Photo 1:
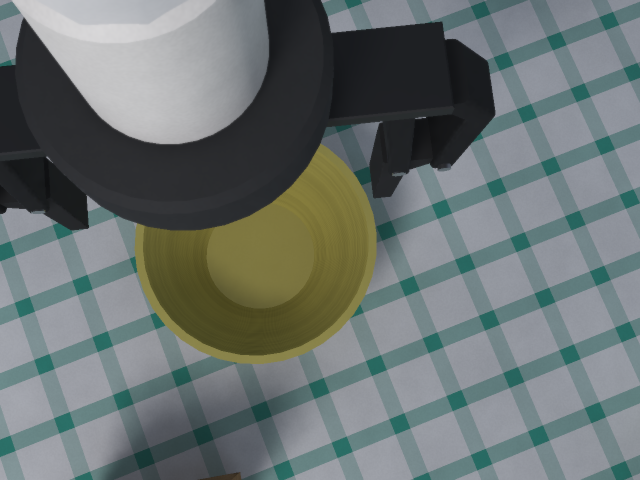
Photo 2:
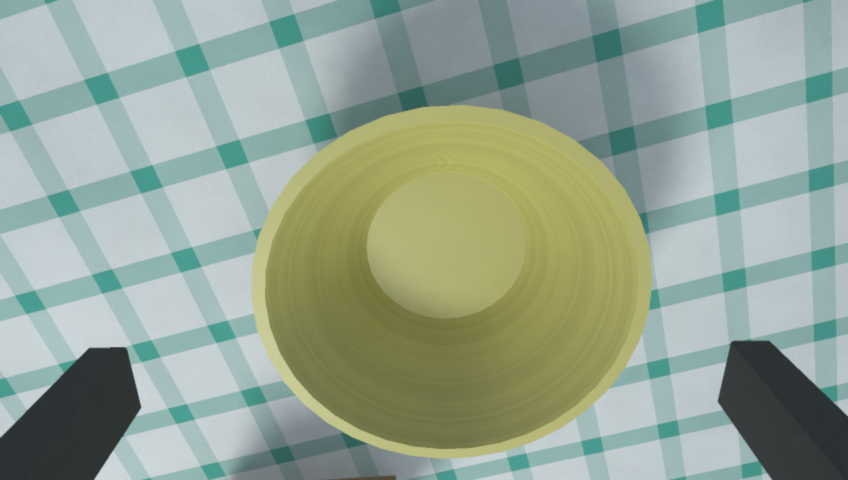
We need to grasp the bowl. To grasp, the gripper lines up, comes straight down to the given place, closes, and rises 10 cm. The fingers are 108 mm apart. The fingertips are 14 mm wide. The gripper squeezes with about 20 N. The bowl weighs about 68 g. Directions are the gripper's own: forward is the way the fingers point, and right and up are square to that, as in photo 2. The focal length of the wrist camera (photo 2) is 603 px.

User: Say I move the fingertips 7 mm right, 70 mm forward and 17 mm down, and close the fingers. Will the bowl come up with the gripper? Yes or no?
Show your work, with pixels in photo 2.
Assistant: Open fingertips: [269, 284] and [628, 280]
Their height above the table: 14 mm
Way in: clear.
The fingers overlap it by 25 mm from their tips.
Width at the pads: 102 mm
Once gripped, the pads press on it head-on.
Weight: about 68 g
Center of mass: [448, 268], 6 mm horizontally from the middle of where it's gripped
The pads can hold that.
Answer: Yes
